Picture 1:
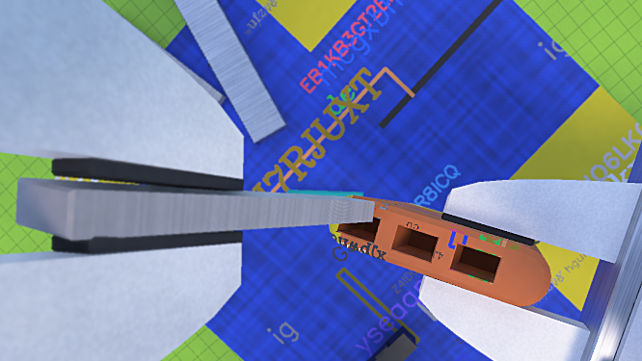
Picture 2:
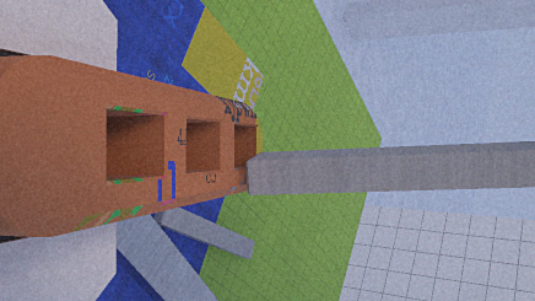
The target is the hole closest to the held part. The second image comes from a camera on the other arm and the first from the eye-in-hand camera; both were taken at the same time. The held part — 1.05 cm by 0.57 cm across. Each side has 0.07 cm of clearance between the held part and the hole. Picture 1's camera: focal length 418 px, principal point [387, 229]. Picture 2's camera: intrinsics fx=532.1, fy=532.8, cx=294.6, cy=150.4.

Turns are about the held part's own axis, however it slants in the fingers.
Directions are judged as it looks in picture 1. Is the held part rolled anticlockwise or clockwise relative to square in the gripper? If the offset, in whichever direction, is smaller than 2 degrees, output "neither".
Clockwise
